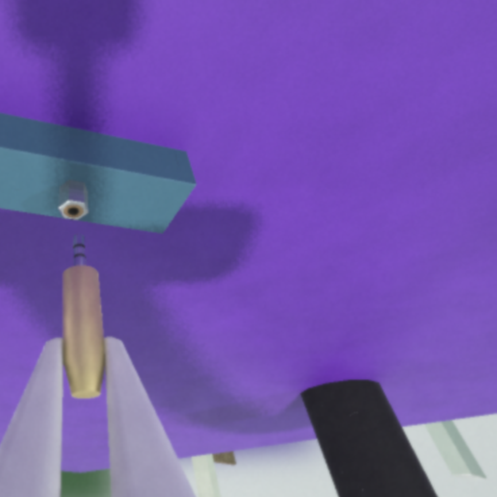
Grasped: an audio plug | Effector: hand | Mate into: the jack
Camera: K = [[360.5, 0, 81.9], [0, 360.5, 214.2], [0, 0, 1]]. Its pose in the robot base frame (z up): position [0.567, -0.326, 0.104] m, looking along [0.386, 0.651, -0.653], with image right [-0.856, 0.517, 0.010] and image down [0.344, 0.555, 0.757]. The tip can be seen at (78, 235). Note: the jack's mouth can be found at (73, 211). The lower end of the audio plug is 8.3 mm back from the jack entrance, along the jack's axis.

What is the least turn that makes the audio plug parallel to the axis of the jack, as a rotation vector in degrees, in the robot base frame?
[1, 2, 0]
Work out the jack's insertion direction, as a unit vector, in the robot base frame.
[0.00, 0.00, -1.00]
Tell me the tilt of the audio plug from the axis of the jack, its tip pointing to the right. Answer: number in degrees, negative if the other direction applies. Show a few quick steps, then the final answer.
Tip at (78, 235)
30 mm back along its center line: (82, 329)
If it were straight, that would be at (78, 329)
The difference has a component of 4.1 px to the right
At about 3.91 px/mm, that's 4.1 / 3.91 = 1.0 mm
Its tail end leans asin(1.0 / 30) = 2° that way, so its tip points to the left
=> -2
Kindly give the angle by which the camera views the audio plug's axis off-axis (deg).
53
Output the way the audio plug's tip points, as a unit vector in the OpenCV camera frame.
[-0.05, -0.76, 0.65]
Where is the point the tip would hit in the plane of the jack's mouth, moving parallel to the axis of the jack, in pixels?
(78, 215)
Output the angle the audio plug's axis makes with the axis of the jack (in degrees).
2
